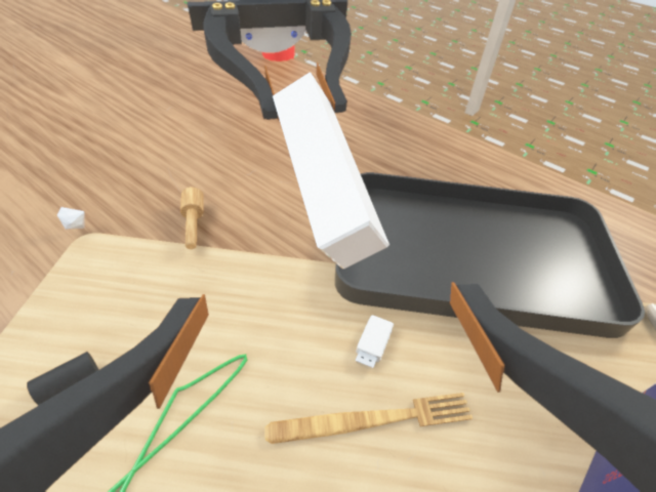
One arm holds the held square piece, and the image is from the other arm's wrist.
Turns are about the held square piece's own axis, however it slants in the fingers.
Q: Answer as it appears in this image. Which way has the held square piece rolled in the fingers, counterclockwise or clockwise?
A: counterclockwise

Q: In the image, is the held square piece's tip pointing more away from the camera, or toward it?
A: toward
